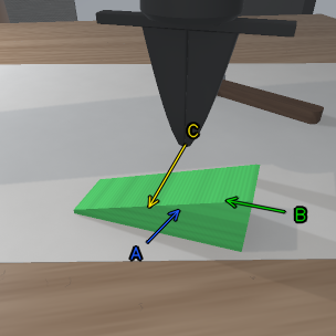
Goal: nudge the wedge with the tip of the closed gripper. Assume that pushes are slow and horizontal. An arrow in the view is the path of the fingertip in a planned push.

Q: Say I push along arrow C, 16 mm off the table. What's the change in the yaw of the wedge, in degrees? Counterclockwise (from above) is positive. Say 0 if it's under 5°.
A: 37
